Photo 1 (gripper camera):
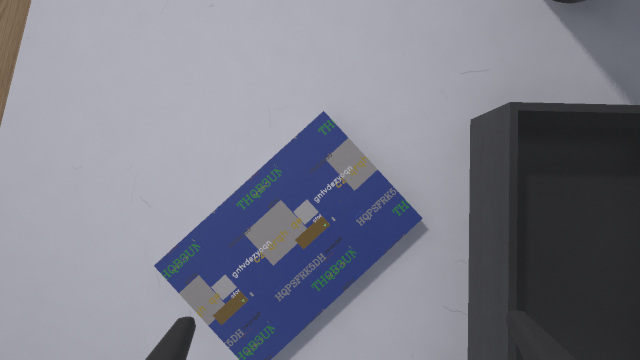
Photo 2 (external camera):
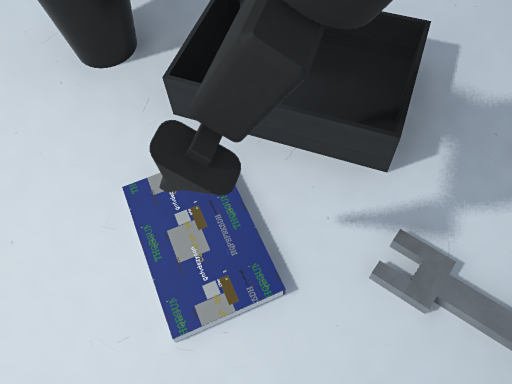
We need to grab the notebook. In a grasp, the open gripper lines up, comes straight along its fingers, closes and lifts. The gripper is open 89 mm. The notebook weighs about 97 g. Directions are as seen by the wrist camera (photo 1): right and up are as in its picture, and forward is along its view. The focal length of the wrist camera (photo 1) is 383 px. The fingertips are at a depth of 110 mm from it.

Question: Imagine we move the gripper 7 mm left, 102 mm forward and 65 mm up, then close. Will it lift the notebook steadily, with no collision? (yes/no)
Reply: no
